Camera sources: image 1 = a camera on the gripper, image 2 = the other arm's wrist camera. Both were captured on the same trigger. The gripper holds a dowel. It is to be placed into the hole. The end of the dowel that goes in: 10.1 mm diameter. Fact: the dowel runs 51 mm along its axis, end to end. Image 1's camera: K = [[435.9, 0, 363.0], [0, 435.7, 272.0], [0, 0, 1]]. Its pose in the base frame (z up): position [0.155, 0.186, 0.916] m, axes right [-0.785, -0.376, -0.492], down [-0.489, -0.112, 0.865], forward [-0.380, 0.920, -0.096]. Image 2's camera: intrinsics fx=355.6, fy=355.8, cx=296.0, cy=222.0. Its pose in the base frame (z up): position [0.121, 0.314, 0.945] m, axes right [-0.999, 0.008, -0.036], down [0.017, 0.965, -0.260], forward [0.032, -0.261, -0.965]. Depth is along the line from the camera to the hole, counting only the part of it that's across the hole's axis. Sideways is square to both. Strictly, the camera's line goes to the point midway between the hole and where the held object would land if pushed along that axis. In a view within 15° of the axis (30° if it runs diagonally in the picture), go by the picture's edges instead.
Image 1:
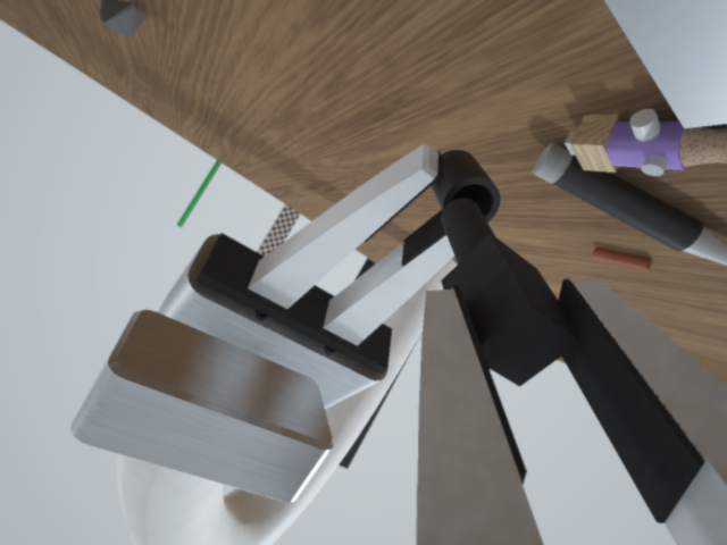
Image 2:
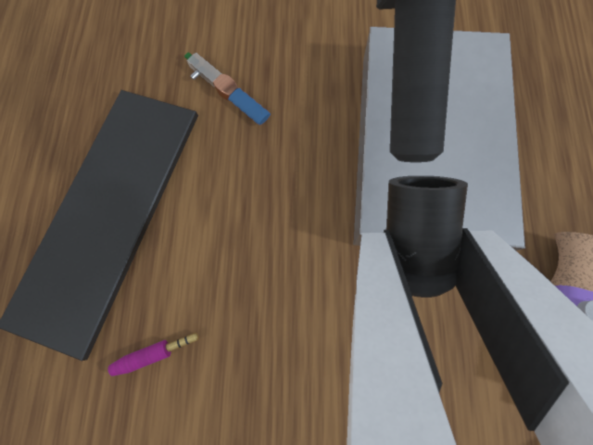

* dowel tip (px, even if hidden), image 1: (459, 213)
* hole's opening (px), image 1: (471, 204)
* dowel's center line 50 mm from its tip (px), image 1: (523, 345)
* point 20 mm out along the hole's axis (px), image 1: (493, 241)
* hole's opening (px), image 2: (426, 182)
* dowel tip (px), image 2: (415, 160)
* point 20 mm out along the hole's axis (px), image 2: (435, 80)
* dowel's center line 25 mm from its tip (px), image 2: (423, 18)
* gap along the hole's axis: 5 mm
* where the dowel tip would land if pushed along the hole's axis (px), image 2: (413, 185)
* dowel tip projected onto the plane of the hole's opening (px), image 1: (454, 205)
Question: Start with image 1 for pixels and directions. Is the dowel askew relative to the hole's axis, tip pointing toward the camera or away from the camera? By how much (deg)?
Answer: away, 1°
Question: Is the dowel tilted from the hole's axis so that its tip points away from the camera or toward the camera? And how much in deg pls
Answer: away, 1°
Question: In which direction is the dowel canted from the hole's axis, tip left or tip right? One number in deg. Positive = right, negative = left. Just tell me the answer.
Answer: +1
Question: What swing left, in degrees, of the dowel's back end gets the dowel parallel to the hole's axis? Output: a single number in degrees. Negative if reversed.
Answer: -1
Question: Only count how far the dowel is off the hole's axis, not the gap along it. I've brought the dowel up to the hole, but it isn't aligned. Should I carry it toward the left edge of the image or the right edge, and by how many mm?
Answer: The right edge, 4 mm
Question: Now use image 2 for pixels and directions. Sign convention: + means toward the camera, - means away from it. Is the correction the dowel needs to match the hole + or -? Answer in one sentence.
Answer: The correction is -.
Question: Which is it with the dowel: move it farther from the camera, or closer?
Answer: Move it farther from the camera, 4 mm.
